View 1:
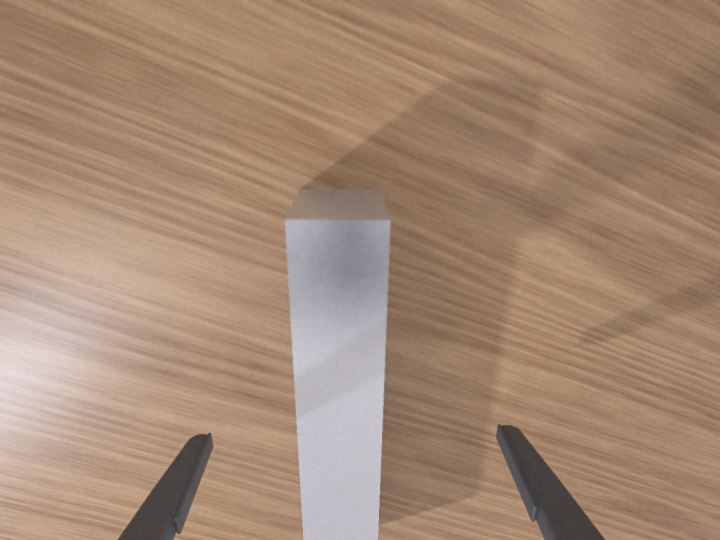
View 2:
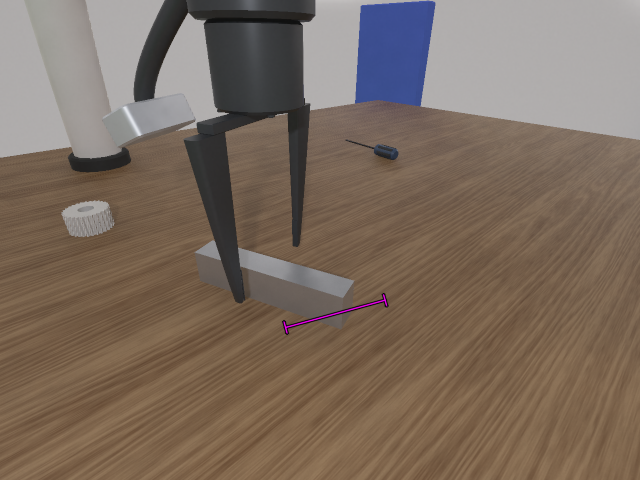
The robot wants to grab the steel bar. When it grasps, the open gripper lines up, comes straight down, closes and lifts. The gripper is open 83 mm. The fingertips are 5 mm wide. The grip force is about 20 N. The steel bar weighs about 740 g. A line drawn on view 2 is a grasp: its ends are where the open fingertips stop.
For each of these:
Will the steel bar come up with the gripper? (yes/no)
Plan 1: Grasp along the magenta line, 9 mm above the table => no
